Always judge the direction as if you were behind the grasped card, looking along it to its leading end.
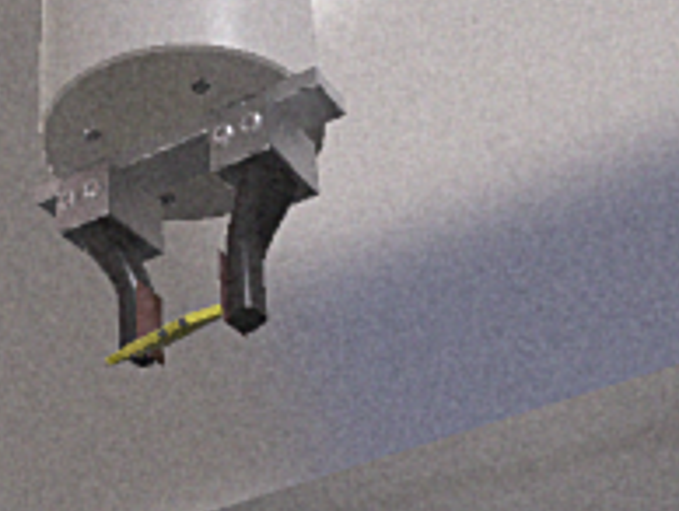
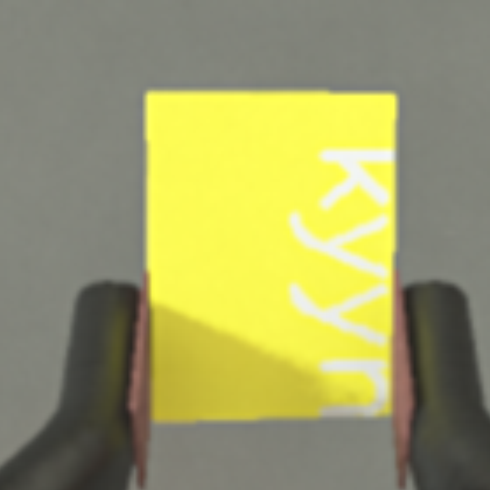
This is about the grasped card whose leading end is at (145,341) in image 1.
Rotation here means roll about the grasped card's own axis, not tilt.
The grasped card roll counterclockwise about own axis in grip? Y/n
no
